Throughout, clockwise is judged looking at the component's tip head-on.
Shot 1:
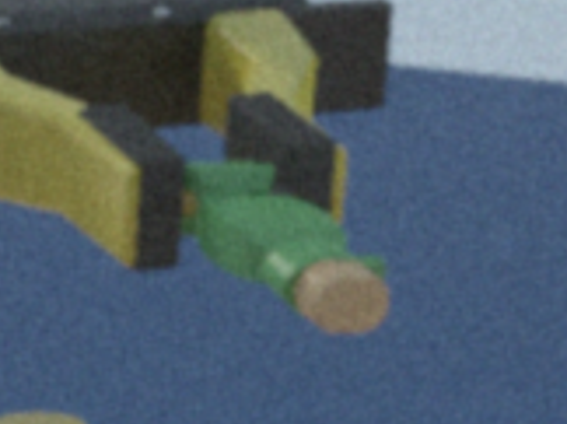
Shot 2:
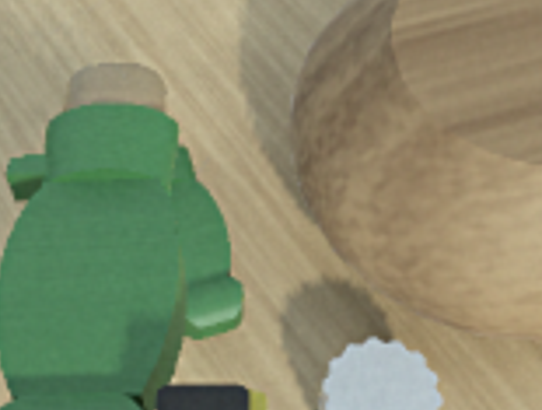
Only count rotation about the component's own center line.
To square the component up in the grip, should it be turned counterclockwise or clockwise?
Counterclockwise
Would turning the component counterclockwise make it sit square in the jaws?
Yes
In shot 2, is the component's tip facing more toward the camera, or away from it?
Away
